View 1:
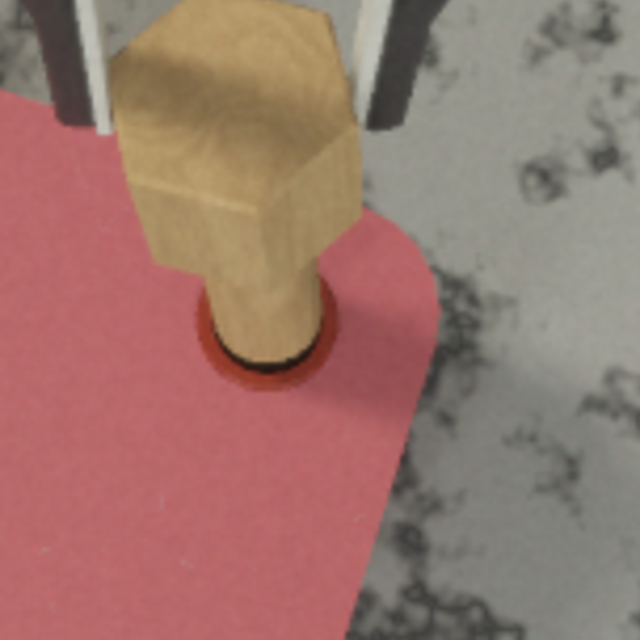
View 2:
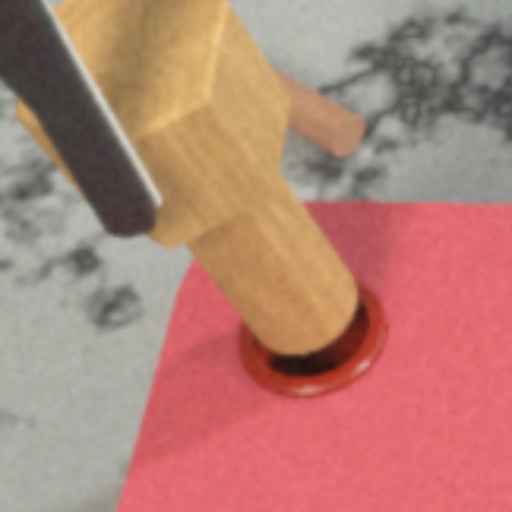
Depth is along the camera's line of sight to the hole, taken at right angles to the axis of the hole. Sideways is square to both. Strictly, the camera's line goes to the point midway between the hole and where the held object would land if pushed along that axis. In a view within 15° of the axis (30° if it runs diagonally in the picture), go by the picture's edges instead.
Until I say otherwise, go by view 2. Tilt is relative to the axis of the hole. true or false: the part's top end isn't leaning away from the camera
true
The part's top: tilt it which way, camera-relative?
Away from the camera.
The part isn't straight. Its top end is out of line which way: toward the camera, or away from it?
toward
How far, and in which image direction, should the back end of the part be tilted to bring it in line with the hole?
10° to the right
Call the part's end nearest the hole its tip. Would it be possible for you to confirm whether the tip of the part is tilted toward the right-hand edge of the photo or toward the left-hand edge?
It is tilted toward the right-hand edge.
